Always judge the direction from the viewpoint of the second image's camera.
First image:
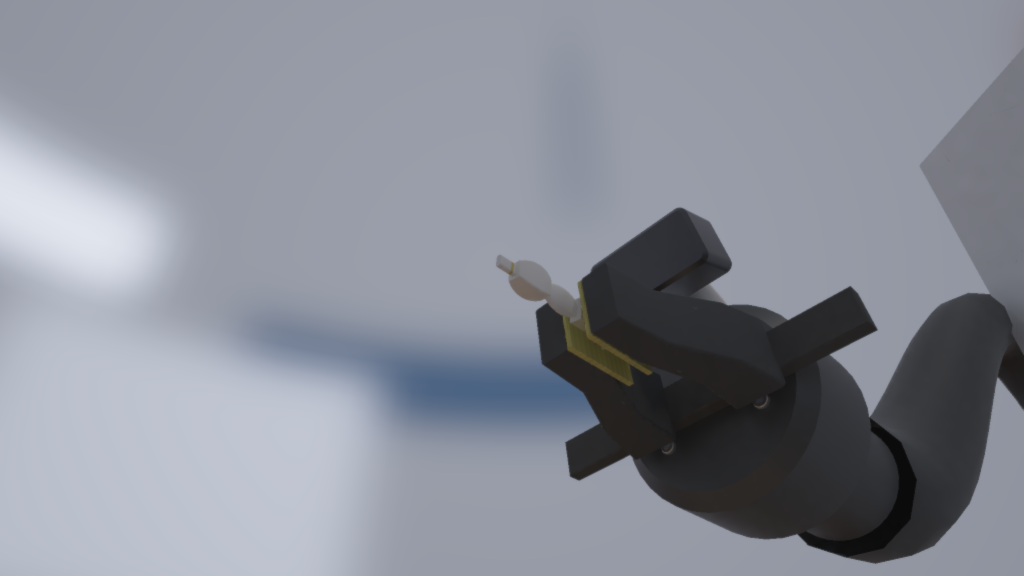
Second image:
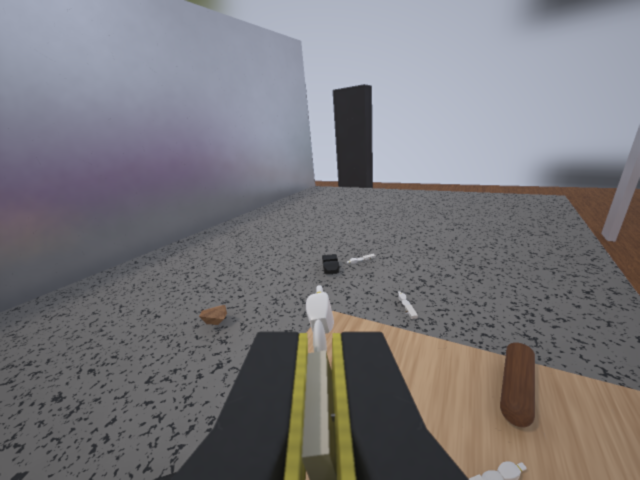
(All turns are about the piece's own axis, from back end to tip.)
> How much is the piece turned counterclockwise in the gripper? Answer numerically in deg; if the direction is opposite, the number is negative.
+12.3
